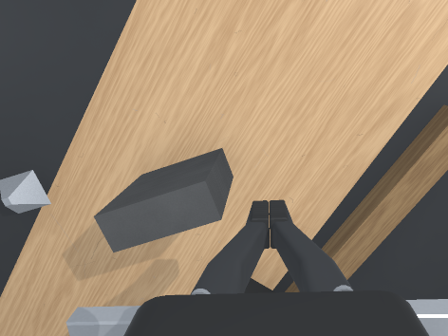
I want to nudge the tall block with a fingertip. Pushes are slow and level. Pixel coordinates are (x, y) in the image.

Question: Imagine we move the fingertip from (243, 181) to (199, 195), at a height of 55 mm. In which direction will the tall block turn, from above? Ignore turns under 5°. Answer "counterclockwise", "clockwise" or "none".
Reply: none

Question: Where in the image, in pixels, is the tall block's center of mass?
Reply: (175, 193)
